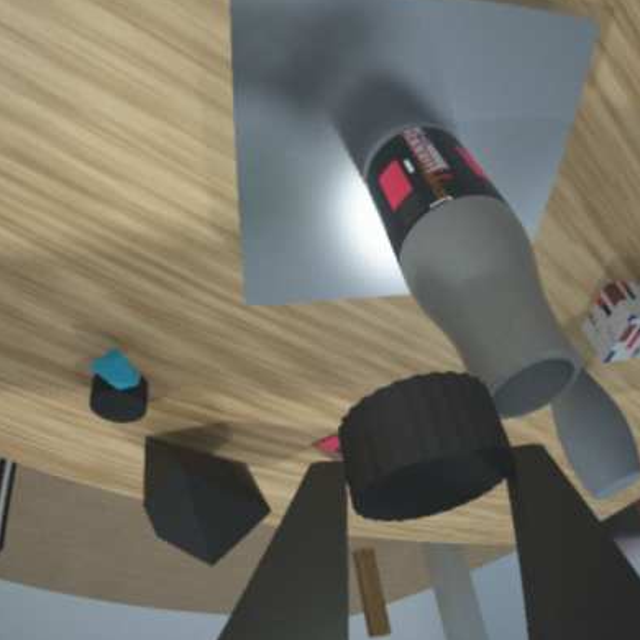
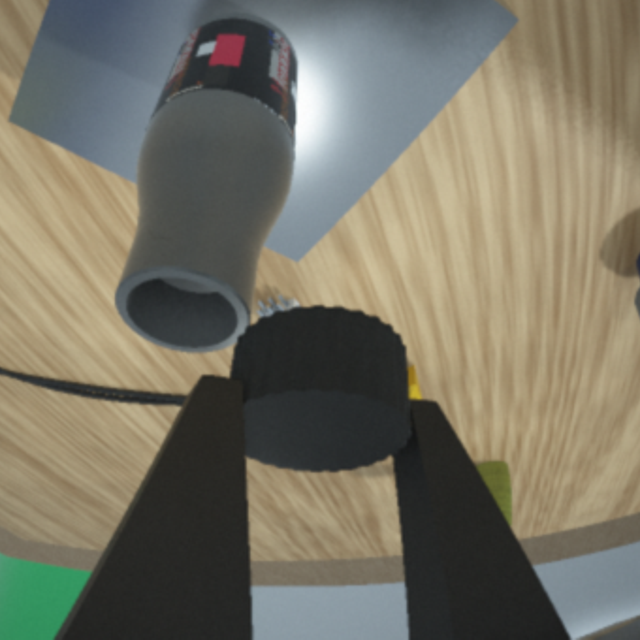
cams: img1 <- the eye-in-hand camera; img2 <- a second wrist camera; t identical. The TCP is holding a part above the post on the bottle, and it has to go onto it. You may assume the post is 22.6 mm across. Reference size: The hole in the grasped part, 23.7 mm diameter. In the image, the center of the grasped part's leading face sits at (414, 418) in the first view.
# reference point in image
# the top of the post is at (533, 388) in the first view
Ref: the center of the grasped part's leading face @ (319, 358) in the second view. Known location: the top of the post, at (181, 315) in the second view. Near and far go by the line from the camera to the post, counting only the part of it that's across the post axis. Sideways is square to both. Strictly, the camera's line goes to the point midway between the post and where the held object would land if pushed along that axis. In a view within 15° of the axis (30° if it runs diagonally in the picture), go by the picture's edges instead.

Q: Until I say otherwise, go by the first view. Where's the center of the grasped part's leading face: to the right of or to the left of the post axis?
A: left
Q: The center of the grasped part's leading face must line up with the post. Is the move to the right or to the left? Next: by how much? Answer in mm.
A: 23.6 mm right
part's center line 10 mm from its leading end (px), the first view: (428, 465)
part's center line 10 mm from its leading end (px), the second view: (317, 409)
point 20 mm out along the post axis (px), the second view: (155, 424)
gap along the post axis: 0.1 mm
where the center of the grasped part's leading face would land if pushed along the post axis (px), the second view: (319, 358)
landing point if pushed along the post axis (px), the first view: (414, 418)
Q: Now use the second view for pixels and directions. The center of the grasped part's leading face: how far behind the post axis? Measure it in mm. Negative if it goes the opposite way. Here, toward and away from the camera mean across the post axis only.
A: 7.5
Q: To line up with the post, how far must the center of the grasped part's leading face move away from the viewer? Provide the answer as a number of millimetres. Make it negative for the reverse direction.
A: -7.5
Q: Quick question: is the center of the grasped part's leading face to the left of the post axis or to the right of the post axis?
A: right
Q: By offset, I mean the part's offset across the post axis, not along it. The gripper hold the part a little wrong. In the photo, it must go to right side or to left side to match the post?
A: Left side
